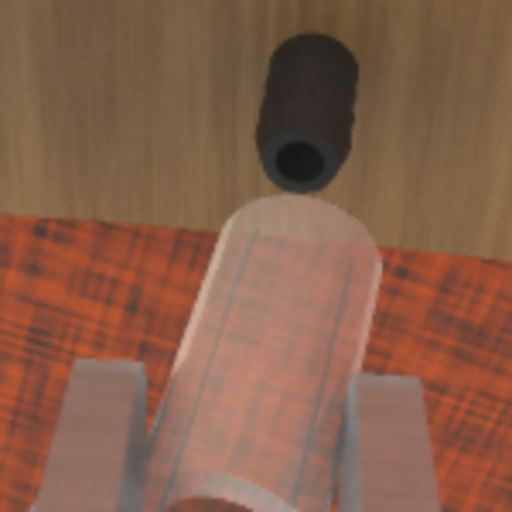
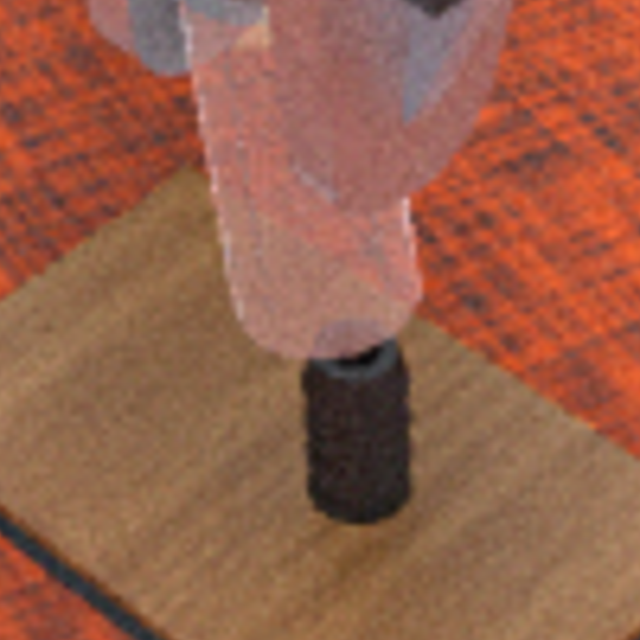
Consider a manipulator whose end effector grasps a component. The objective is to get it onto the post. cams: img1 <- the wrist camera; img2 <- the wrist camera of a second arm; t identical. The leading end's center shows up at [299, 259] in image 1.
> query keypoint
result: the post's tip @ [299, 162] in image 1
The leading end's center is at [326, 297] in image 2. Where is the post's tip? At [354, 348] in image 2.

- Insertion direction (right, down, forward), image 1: [0.11, -0.73, 0.67]
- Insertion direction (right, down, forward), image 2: [0.08, 0.74, 0.67]
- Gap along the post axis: 8.7 mm
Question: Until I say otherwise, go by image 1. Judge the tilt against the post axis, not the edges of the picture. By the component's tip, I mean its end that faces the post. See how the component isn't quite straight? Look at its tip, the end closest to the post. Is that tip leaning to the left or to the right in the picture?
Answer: Right
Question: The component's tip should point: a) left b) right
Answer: a
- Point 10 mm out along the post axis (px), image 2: [350, 252]
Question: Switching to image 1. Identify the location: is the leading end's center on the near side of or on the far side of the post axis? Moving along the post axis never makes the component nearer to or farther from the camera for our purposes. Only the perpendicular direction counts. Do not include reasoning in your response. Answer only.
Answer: Far side
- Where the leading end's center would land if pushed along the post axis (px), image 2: [330, 380]
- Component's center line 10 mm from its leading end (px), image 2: [310, 192]
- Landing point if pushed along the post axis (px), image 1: [308, 197]
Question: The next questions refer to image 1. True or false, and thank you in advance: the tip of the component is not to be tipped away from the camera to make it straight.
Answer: False
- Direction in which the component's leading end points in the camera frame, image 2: [0.16, 0.76, 0.62]
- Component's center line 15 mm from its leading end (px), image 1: [263, 386]
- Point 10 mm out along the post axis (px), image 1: [289, 233]
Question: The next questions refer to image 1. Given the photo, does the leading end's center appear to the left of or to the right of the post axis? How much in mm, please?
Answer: 1.1 mm right
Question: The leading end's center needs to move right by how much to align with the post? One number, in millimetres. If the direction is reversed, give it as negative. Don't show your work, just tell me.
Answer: -1.1
